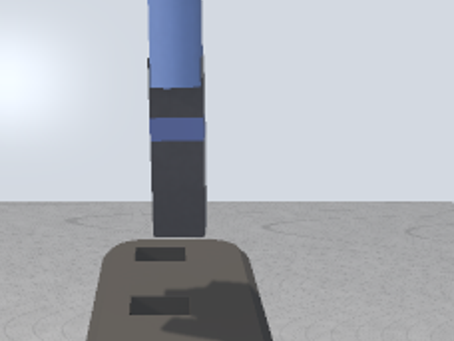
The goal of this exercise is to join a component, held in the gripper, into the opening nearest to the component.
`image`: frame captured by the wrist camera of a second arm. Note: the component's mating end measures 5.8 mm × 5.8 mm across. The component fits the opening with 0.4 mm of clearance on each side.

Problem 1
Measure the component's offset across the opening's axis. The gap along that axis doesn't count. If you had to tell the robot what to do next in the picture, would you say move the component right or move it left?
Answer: I'd say move it left.
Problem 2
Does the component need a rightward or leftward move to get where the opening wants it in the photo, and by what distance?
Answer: Leftward, 2.4 mm
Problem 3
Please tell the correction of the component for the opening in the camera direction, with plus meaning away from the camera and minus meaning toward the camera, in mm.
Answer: -3.6 mm
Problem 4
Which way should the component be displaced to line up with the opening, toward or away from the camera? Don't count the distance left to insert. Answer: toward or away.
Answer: toward
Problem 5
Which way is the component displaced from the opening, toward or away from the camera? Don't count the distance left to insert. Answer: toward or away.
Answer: away
